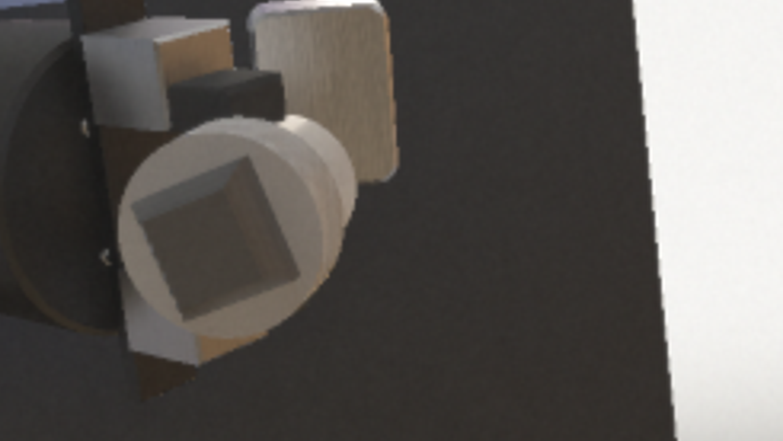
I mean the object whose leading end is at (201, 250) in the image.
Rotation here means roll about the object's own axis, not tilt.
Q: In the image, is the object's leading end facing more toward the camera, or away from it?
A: toward
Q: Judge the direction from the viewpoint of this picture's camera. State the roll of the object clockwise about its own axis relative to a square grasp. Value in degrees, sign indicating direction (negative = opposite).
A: -19
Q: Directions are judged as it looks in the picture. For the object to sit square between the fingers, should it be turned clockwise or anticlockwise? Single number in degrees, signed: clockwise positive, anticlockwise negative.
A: 19
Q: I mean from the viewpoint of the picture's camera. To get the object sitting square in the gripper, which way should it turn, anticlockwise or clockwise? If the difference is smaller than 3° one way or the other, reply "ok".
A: clockwise
